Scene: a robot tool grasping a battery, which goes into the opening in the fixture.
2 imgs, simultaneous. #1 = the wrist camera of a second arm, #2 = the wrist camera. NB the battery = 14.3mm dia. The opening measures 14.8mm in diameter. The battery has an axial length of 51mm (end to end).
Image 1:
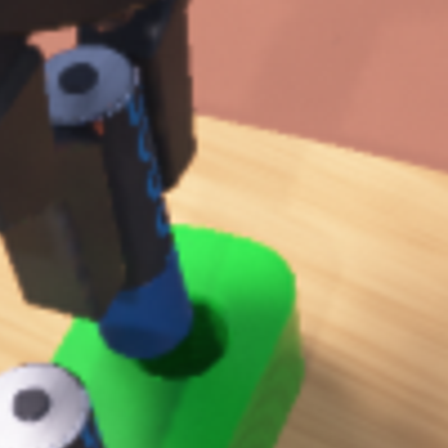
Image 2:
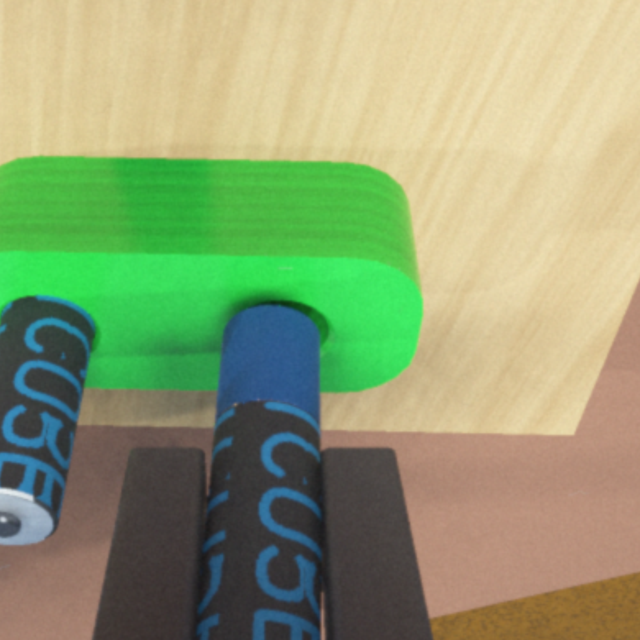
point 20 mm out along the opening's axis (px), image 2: (280, 448)
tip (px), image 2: (271, 336)
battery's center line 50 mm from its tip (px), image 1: (79, 82)
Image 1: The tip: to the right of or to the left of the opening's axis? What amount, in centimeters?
left, 0.46 cm
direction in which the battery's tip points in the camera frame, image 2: [0.04, -0.68, 0.73]
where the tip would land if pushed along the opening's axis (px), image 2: (271, 316)
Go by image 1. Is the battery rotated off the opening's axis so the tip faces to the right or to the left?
right
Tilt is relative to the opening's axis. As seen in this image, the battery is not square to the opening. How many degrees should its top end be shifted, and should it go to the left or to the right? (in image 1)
2 degrees, to the right
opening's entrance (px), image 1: (180, 336)
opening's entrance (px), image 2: (281, 335)
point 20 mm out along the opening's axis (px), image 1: (162, 251)
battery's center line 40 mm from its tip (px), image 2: (260, 599)
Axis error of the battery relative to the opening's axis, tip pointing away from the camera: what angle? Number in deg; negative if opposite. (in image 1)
0
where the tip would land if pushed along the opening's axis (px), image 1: (149, 336)
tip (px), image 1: (145, 321)
